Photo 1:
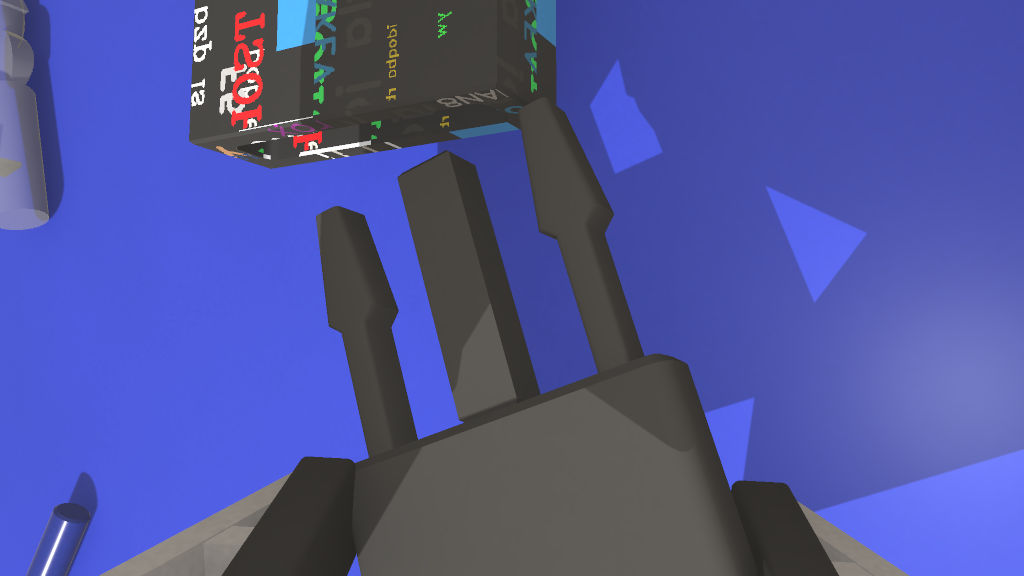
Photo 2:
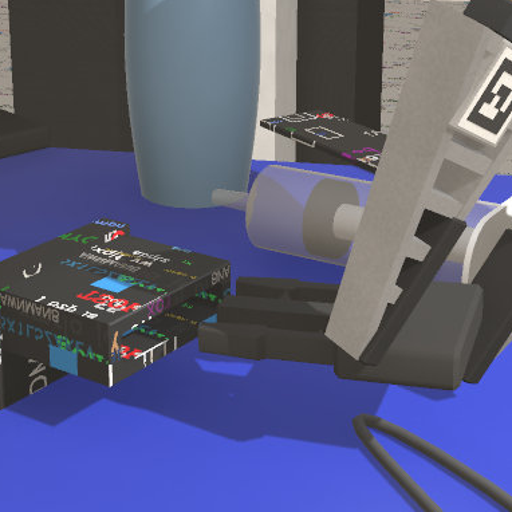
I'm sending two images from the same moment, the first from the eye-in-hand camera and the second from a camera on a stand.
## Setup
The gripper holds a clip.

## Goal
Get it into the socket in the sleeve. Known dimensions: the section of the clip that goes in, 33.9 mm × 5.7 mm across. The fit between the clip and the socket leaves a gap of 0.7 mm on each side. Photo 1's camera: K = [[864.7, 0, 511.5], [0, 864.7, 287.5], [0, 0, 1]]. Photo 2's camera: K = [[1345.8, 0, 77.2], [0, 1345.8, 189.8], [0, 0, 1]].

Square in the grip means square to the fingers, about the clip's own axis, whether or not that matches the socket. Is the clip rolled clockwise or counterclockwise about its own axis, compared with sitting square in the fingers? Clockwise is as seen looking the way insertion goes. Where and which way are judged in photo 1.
counterclockwise
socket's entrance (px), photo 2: [174, 321]
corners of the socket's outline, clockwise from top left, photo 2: [120, 334], [222, 280], [222, 310], [121, 366]
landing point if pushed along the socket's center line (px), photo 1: [436, 122]
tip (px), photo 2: [220, 312]
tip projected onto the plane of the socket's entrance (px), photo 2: [201, 306]
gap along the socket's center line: 5.0 mm
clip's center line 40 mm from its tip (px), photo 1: [534, 533]
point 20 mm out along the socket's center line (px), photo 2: [253, 345]
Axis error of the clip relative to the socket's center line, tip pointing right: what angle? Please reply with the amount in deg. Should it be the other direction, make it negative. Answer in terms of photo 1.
-14
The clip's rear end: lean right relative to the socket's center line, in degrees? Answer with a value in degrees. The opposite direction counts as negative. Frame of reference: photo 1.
14
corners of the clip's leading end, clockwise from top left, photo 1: [313, 216], [544, 95], [567, 113], [344, 227]
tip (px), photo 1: [435, 167]
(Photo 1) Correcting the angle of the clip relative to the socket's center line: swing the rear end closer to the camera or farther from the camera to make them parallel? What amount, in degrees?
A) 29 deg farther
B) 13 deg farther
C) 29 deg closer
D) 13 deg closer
B
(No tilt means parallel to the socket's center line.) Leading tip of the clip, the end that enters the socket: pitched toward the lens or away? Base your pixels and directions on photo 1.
Away
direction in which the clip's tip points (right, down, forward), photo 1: [-0.26, -0.92, 0.29]
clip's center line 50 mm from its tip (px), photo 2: [462, 334]
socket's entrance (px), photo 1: [366, 134]
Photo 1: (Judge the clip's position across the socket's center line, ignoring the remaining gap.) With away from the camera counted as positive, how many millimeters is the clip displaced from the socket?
-5.6 mm
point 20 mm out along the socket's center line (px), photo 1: [362, 307]
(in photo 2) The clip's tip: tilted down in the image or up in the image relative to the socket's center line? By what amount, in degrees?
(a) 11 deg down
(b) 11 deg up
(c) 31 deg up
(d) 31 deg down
a
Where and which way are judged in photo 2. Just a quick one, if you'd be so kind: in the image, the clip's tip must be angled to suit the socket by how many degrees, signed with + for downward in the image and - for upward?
-11°
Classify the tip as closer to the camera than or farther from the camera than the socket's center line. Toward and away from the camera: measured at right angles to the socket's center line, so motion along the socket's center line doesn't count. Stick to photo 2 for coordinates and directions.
farther
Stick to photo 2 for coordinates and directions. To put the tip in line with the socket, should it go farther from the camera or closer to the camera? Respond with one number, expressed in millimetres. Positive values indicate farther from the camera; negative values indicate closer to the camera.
-8.4
